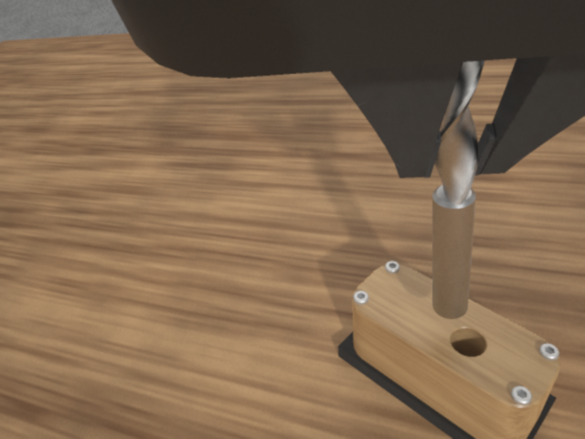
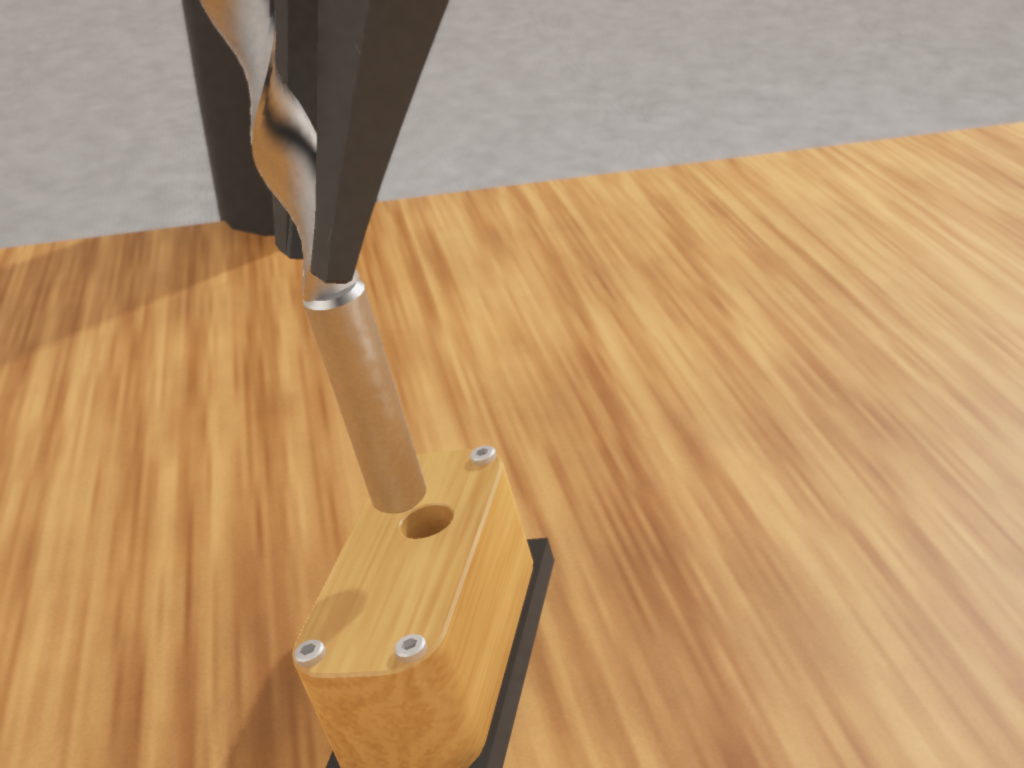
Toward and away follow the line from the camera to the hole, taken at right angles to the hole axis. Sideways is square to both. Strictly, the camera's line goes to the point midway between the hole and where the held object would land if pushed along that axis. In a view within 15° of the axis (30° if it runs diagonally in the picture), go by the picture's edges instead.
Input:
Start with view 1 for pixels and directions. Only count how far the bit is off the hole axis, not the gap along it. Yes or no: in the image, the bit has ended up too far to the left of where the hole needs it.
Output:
Yes
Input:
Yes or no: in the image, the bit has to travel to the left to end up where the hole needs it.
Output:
No
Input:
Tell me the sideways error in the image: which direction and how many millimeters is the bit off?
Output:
Left, 8.1 mm
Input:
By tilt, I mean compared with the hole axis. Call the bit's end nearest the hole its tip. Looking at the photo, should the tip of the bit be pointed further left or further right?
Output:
It should be pointed further left.
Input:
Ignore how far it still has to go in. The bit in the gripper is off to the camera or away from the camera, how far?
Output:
Away from the camera, 2.8 mm.
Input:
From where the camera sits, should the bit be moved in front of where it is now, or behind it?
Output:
in front
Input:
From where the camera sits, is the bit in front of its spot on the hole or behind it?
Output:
behind
